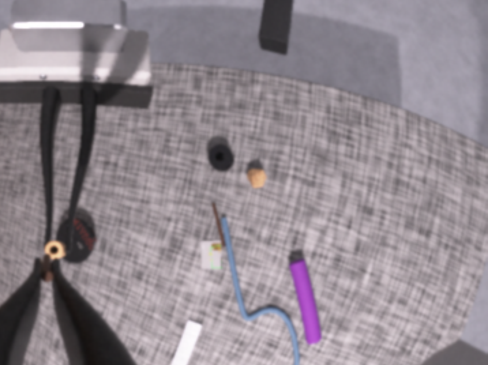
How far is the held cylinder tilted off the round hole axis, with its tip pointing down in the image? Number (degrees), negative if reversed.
-7
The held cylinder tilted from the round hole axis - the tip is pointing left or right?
left
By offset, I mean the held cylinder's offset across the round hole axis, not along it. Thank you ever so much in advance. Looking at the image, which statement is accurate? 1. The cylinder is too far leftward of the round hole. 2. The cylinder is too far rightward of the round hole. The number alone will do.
1
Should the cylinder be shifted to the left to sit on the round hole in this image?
No
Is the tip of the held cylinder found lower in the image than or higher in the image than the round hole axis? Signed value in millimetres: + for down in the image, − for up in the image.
+4
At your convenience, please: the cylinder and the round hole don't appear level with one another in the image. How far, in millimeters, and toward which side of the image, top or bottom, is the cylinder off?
Toward the bottom, 4 mm
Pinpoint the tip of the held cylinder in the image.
(47, 257)
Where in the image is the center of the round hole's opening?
(53, 249)
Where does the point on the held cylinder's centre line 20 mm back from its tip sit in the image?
(47, 263)
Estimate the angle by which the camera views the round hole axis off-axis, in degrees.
7
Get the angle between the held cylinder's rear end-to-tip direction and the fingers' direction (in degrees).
7
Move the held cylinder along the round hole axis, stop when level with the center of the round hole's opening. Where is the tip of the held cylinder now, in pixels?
(49, 257)
